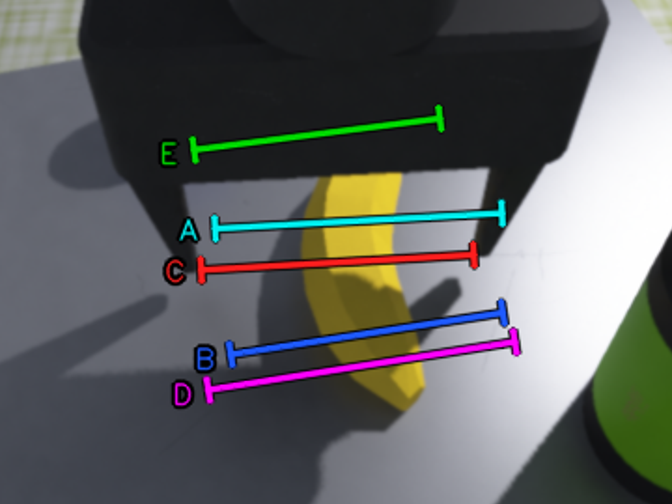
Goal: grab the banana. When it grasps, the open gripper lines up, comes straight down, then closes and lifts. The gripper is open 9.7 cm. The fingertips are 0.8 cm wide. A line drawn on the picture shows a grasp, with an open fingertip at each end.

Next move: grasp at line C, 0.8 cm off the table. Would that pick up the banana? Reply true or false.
true
